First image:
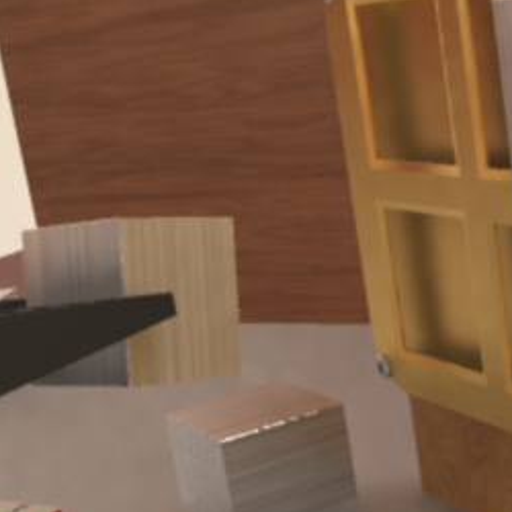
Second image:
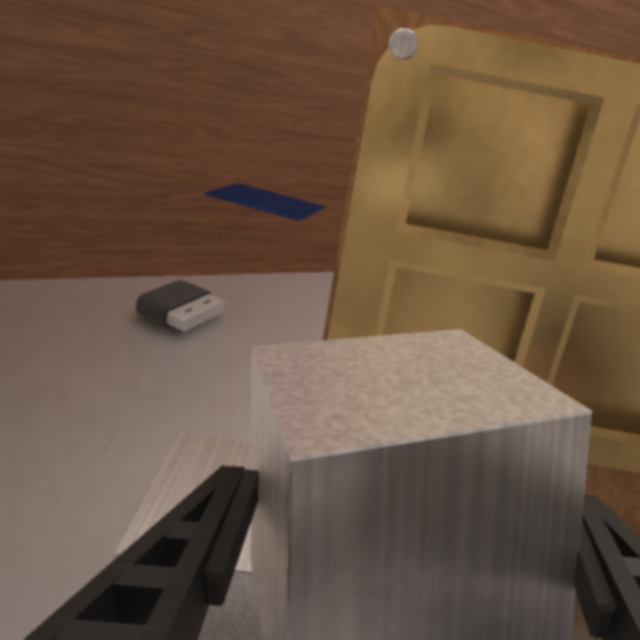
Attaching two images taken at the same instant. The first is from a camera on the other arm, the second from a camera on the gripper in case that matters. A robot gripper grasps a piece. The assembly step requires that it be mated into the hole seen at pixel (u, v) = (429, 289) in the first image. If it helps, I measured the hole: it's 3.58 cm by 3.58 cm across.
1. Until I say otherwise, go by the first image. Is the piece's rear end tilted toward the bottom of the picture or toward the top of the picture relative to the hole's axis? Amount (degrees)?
8.0° up
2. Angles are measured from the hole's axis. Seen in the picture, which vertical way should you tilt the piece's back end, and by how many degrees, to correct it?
Down, 8.0°
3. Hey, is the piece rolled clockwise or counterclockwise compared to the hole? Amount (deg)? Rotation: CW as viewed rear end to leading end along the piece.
6.8° counterclockwise
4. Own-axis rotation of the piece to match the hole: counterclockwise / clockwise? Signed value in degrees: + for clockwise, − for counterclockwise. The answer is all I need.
+6.8
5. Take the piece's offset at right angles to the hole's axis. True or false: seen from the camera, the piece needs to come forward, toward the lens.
True
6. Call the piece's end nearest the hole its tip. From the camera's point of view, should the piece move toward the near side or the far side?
Toward the near side.
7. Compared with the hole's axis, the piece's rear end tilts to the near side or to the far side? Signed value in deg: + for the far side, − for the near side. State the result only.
-23.0
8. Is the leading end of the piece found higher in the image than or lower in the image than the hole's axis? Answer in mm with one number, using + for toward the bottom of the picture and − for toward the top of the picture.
-12.1
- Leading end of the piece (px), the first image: [186, 299]
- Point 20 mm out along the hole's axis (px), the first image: [353, 309]
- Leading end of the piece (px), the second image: [360, 439]
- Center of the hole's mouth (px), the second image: [450, 343]
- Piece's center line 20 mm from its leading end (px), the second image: [407, 516]
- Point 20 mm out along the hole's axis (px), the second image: [458, 388]
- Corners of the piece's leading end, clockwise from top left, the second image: [251, 345], [460, 328], [449, 517], [250, 560]
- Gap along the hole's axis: 51.5 mm
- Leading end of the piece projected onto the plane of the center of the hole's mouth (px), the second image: [376, 303]
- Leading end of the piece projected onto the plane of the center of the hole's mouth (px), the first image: [380, 249]
